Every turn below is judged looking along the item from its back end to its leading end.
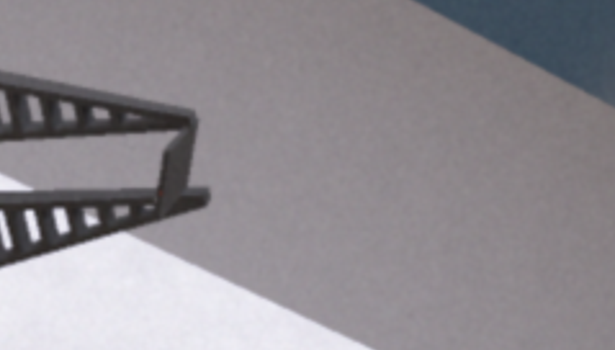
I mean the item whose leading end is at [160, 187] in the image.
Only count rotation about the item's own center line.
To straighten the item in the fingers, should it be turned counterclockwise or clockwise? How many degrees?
Clockwise, 18°
